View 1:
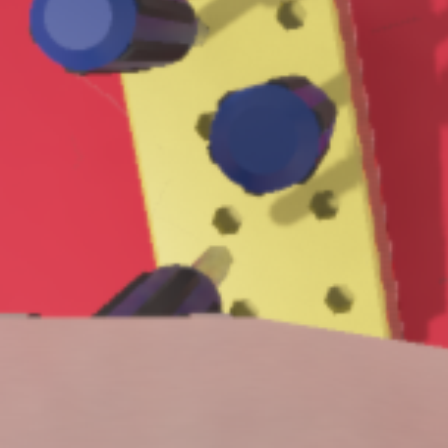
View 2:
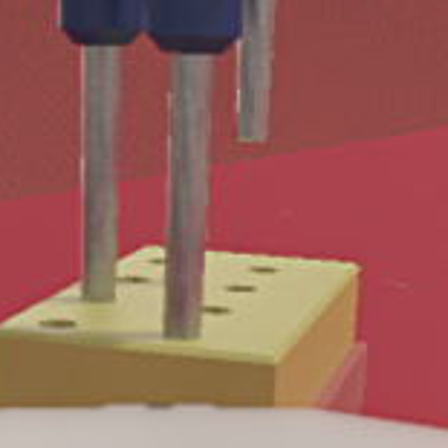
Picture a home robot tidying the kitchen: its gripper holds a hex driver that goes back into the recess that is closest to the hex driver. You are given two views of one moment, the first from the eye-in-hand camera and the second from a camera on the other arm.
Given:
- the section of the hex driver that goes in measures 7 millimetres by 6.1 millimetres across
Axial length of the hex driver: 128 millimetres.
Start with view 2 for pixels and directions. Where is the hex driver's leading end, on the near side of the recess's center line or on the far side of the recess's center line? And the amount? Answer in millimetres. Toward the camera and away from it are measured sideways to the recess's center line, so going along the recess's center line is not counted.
far side, 5.2 mm

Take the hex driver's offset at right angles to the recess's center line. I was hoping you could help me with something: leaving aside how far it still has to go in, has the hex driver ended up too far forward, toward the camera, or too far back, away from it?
back

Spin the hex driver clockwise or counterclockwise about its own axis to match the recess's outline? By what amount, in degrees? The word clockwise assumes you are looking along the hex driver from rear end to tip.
counterclockwise, 11 deg
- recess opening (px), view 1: (227, 220)
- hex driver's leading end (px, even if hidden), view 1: (218, 259)
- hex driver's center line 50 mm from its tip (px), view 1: (184, 301)
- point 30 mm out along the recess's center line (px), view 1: (211, 237)
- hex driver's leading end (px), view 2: (250, 140)
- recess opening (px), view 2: (239, 288)
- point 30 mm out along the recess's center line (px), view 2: (247, 139)
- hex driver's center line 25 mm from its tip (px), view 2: (257, 9)
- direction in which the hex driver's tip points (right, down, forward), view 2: [-0.03, 0.94, 0.34]
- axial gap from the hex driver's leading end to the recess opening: 29.3 mm
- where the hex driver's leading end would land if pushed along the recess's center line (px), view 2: (242, 283)
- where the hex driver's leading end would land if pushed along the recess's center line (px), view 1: (233, 241)

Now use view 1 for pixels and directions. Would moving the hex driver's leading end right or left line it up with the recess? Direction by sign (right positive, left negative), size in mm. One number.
-1.6

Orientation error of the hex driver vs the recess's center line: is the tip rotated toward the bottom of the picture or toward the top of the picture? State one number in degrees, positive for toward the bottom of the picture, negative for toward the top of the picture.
0

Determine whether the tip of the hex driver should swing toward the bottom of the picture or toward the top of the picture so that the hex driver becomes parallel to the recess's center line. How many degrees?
0 deg
